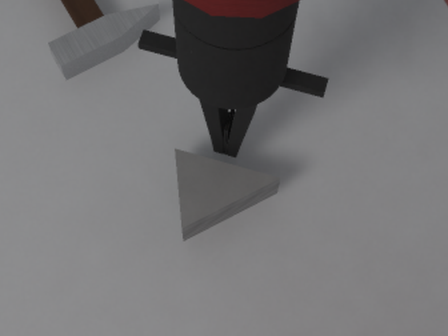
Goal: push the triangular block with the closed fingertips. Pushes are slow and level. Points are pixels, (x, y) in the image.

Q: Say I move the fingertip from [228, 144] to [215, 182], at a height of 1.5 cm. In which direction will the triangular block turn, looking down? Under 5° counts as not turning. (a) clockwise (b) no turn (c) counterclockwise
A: b
